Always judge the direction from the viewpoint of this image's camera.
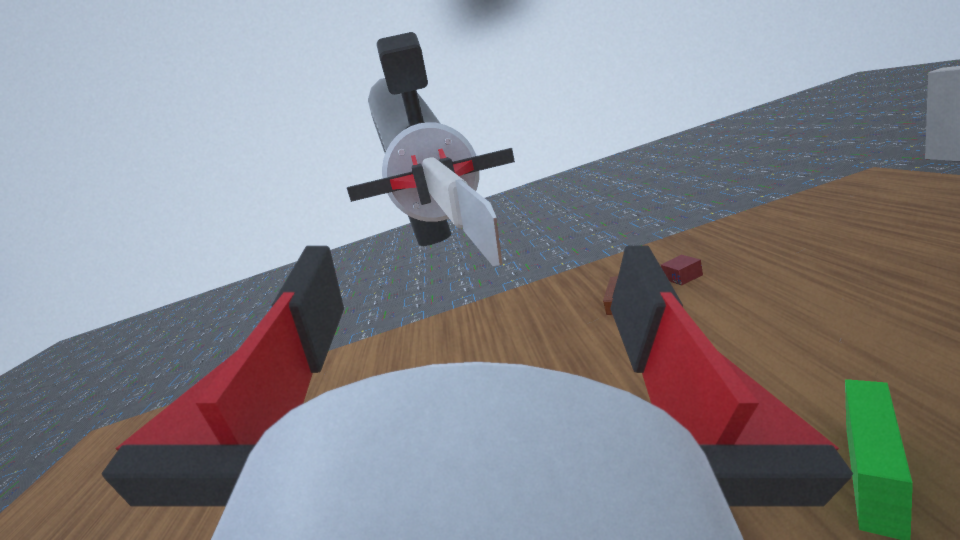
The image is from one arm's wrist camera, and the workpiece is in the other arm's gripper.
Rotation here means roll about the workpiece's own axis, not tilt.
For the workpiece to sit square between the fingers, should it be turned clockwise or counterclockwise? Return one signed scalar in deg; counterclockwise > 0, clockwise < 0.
+4
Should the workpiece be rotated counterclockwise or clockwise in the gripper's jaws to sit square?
Counterclockwise
